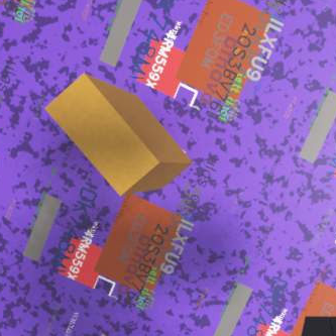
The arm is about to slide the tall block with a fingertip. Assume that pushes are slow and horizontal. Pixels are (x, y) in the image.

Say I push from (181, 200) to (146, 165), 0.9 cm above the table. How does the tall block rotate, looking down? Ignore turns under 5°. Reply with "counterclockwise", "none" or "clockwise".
clockwise
